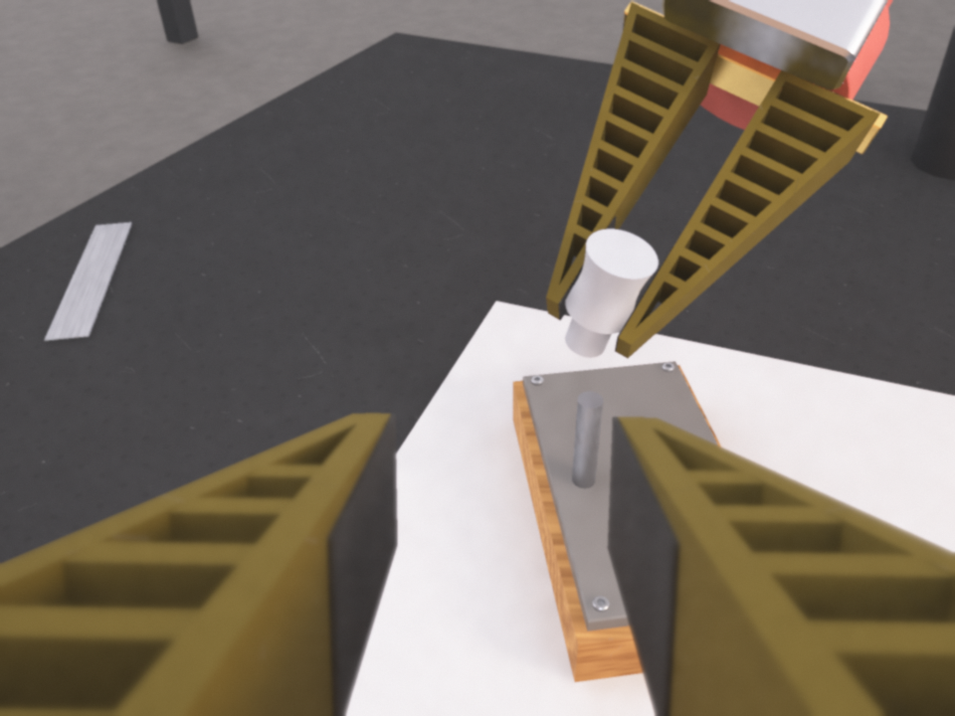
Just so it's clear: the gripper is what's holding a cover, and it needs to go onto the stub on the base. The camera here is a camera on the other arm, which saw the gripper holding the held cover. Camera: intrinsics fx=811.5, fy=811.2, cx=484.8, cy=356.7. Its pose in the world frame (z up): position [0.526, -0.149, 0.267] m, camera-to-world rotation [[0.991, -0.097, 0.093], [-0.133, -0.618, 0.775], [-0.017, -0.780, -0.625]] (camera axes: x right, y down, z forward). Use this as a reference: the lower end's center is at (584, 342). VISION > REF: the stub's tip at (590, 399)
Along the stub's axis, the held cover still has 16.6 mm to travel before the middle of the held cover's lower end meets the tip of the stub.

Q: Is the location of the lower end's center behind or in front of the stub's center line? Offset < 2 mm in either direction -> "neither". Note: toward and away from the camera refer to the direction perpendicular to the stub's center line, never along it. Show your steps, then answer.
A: Lower end at (584, 342), stub at (590, 399)
Gap along the axis ≈ 16.6 mm
Pushed straight on, it lands at (582, 378)
Its miss has a component of 21.0 px away from the viewer
Scale that way ≈ 1.79 px/mm
Offset = 21.0 / 1.79 = 11.7 mm
=> behind
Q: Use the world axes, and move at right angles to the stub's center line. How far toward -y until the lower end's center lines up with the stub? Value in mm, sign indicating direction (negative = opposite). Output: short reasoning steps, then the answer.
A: Move to the right ≈ 3.6 mm, along [0.96, -0.28, 0.00]
Move away from the viewer ≈ -11.7 mm, along [0.28, 0.96, 0.00]
y: 3.6 × -0.28 + -11.7 × 0.96 = -12.2 mm
=> 12.2
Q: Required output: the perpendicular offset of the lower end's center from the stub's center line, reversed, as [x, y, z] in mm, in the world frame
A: [0.2, -12.2, 0.0]
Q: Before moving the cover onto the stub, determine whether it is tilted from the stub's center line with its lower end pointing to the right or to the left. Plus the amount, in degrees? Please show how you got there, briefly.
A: Lower end at (584, 342)
30 mm back along its center line: (610, 281)
If it were straight, that would be at (590, 271)
The difference has a component of 21.1 px to the right
At about 3.04 px/mm, that's 21.1 / 3.04 = 6.9 mm
Its top leans asin(6.9 / 30) = 13° that way, so its lower end points to the left
=> left, 13 deg
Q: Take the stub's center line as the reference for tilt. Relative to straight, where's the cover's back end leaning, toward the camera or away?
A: It's leaning toward the camera.
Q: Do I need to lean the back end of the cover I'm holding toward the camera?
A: No.
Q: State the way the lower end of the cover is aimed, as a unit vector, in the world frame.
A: [-0.19, 0.17, -0.97]
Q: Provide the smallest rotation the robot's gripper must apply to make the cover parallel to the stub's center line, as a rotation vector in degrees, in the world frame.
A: [-10, -11, 0]
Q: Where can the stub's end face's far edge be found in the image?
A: (591, 391)
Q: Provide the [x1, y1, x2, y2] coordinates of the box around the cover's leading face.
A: [564, 327, 605, 358]
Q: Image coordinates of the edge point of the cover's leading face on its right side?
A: (605, 347)
